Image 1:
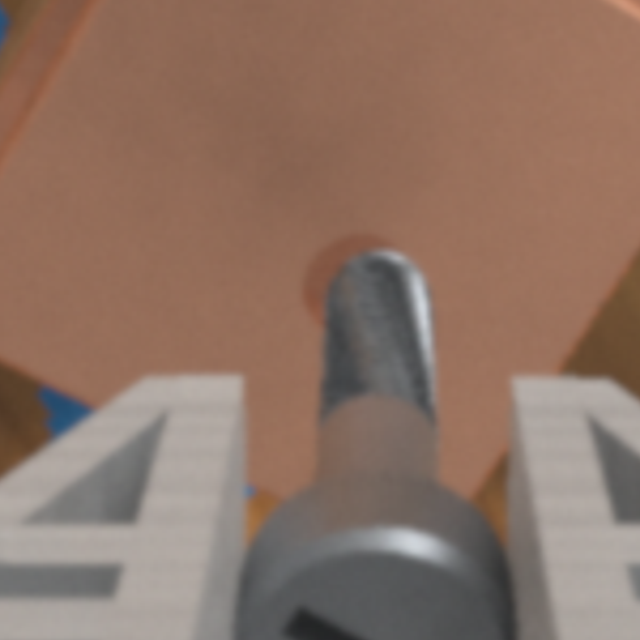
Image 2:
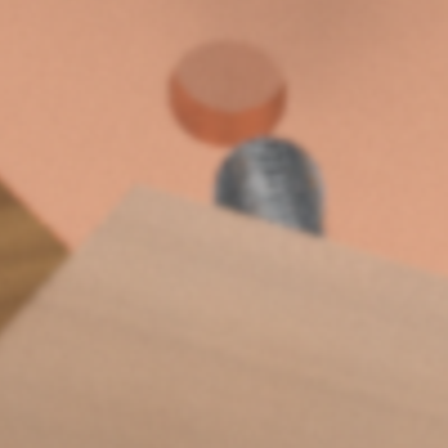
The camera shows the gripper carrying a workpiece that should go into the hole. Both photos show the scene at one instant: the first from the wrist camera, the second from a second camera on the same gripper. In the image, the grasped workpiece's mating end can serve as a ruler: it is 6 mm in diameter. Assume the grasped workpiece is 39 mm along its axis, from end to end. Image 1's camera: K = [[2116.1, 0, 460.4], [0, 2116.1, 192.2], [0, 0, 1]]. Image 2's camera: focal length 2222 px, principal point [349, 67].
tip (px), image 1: [378, 298]
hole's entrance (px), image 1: [359, 287]
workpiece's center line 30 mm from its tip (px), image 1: [376, 556]
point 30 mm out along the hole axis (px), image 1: [419, 518]
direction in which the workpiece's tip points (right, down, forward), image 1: [-0.03, -0.32, 0.95]
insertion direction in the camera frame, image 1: [-0.14, -0.32, 0.94]
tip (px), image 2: [268, 185]
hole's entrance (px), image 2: [227, 94]
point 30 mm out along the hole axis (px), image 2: [191, 380]
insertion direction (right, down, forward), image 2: [0.00, -0.42, 0.91]
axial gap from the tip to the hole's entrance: 8.9 mm
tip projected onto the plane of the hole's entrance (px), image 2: [274, 112]
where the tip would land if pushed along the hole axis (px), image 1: [363, 243]

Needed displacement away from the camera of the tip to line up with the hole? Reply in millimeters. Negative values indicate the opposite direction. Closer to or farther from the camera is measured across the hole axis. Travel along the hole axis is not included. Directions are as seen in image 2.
-0.8

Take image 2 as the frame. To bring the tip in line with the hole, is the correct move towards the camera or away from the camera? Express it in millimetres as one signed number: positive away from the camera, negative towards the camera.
-0.8

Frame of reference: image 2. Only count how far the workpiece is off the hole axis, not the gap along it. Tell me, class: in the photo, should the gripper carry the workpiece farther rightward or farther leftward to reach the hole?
It should carry it farther leftward.

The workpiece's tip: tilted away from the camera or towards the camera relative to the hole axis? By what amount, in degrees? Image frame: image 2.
away, 6 degrees

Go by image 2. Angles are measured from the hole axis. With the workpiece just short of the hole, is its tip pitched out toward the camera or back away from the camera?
Back away from the camera
